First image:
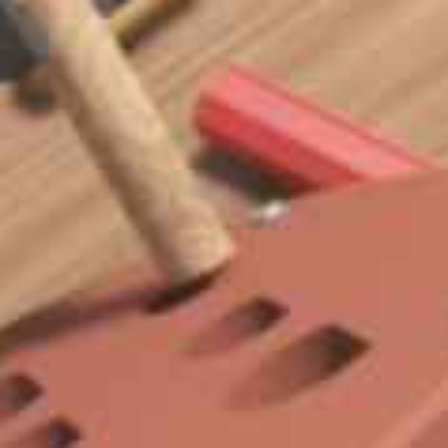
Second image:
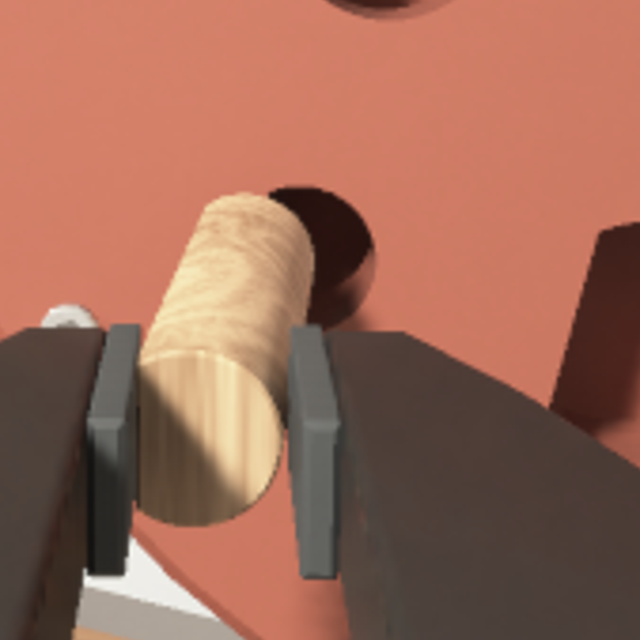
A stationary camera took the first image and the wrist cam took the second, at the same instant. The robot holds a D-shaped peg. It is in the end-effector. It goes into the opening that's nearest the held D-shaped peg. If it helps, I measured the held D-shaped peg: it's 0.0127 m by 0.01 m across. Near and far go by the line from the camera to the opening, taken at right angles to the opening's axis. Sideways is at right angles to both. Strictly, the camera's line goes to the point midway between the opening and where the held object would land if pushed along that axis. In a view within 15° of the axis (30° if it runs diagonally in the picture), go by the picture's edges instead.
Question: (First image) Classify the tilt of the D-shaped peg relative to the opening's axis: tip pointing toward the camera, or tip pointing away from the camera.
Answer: Toward

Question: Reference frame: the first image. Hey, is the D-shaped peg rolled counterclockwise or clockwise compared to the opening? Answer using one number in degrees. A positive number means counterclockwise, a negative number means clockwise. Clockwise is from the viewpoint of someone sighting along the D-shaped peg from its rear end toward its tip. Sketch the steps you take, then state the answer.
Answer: Across its tip, its midline runs from (178, 282) to (230, 249)
Matched to the opening, that would run from (176, 282) to (232, 249)
So it's rolled about 13° counterclockwise
Answer: 13

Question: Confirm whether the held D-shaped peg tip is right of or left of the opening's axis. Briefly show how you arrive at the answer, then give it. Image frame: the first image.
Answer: Tip at (204, 265), opening at (183, 291)
Gap along the axis ≈ 1.6 mm
Pushed straight in, it lands at (209, 274)
Its miss has a component of 31.1 px right
Scale that way ≈ 6.63 px/mm
Offset = 31.1 / 6.63 = 4.7 mm
Answer: Right

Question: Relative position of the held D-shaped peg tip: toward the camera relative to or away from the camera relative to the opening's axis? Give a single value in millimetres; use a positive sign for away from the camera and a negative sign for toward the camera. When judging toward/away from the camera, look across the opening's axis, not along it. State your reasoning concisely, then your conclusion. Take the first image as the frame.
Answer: Tip at (204, 265), opening at (183, 291)
Gap along the axis ≈ 1.6 mm
Pushed straight in, it lands at (209, 274)
Its miss has a component of 2.6 px away from the camera
Scale that way ≈ 1.58 px/mm
Offset = 2.6 / 1.58 = 1.6 mm
Answer: 1.6

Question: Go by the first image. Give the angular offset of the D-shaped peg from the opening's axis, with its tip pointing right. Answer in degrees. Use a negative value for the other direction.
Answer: 0
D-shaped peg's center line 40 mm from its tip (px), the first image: (69, 35)
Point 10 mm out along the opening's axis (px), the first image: (150, 235)
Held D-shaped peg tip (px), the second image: (245, 260)
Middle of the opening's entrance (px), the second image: (299, 260)
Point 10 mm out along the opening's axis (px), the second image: (296, 282)
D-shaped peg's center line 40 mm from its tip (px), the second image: (201, 400)
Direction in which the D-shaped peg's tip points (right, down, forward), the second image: [0.09, -0.21, 0.97]
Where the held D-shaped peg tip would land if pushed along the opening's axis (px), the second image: (246, 257)

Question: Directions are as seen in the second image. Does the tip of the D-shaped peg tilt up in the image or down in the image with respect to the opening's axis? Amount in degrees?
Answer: Up, 4 degrees

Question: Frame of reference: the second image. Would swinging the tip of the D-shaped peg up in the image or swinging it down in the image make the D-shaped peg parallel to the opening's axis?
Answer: Down
